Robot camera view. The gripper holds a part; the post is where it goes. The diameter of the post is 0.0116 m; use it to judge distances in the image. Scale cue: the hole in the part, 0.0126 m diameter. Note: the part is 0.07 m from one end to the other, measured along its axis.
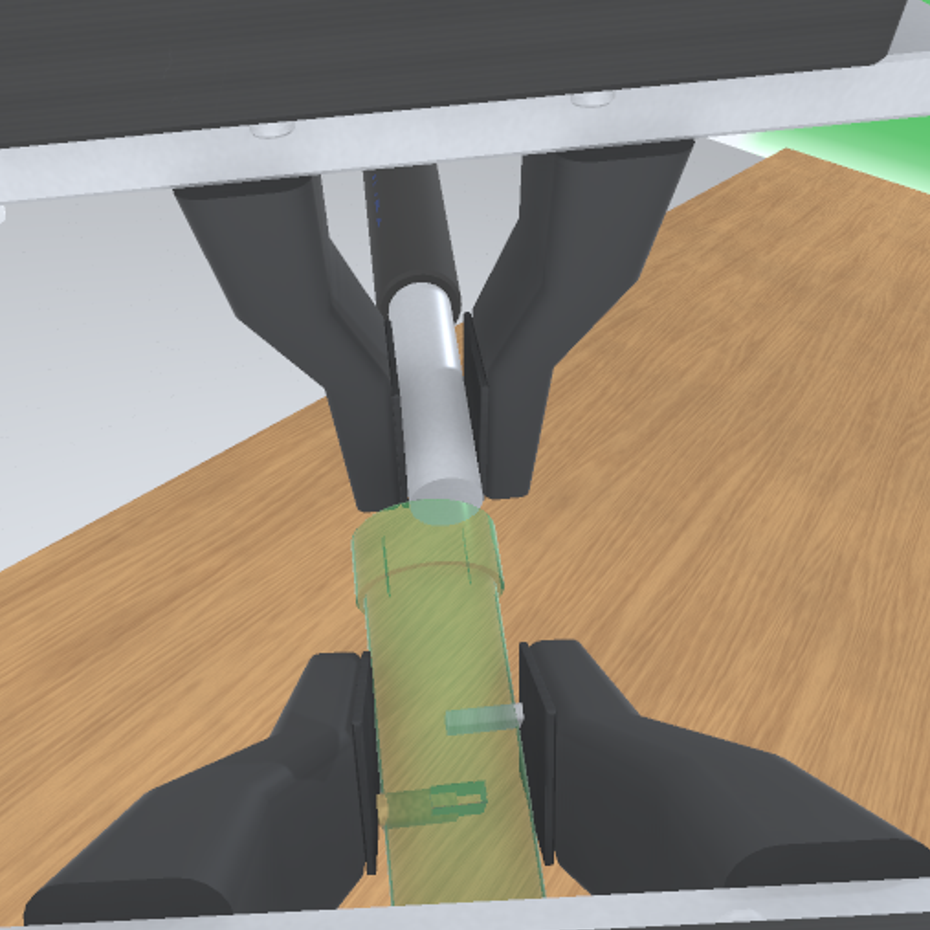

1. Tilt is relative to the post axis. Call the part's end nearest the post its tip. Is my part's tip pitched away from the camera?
No.
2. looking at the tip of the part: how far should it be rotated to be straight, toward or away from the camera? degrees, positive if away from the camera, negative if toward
+6.9°
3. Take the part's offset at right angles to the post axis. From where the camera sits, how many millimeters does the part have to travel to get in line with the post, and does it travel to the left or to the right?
4 mm, to the right
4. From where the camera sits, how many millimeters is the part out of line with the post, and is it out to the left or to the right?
4 mm, to the left
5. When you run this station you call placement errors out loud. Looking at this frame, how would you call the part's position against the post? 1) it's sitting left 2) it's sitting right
1
